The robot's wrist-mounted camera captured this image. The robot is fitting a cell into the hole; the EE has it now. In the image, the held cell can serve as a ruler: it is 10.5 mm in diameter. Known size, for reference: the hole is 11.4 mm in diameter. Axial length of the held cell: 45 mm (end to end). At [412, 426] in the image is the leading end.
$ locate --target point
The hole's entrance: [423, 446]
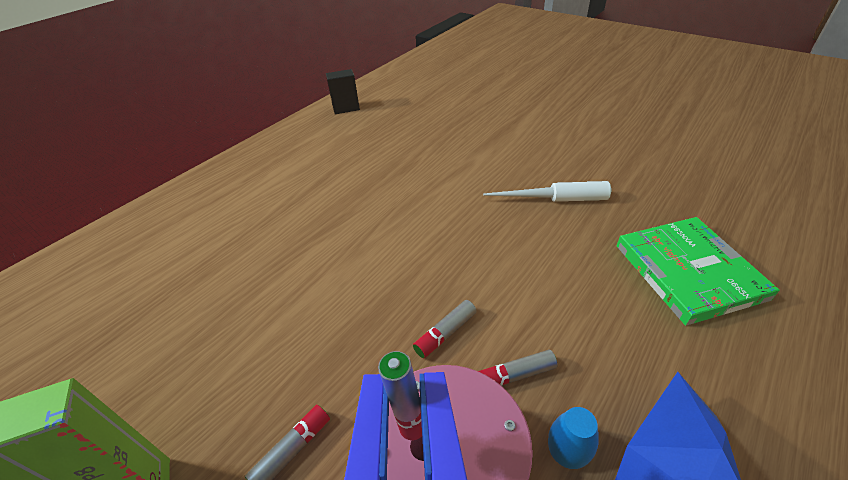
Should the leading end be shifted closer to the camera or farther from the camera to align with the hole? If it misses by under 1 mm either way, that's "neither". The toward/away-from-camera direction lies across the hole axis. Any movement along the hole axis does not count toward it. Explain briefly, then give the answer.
Leading end at [412, 426], hole at [423, 446]
Gap along the axis ≈ 18.8 mm
Pushed straight in, it lands at [415, 446]
Its miss has a component of 1.2 px farther from the camera
Scale that way ≈ 2.5 px/mm
Offset = 1.2 / 2.5 = 0.5 mm
Answer: neither
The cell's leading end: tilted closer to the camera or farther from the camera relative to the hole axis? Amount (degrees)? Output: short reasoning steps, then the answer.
Leading end at [412, 426]
30 mm back along its center line: [401, 387]
If it were straight, that would be at [407, 388]
The difference has a component of 2.5 px farther from the camera
At about 2.77 px/mm, that's 2.5 / 2.77 = 0.9 mm
Its upper end leans asin(0.9 / 30) = 2° that way, so its leading end points closer to the camera
Answer: 2° closer
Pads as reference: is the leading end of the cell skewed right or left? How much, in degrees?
8° right
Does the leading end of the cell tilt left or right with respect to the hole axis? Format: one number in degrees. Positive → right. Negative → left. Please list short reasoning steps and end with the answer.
Leading end at [412, 426]
30 mm back along its center line: [401, 387]
If it were straight, that would be at [407, 388]
The difference has a component of 5.8 px left
At about 3.0 px/mm, that's 5.8 / 3.0 = 1.9 mm
Its upper end leans asin(1.9 / 30) = 4° that way, so its leading end points right
Answer: 4
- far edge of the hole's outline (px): [421, 432]
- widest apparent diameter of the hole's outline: 29 px
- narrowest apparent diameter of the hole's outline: 27 px
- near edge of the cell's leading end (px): [414, 440]
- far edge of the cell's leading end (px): [411, 414]
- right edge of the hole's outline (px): [437, 443]
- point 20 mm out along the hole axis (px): [421, 425]
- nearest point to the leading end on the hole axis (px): [421, 426]
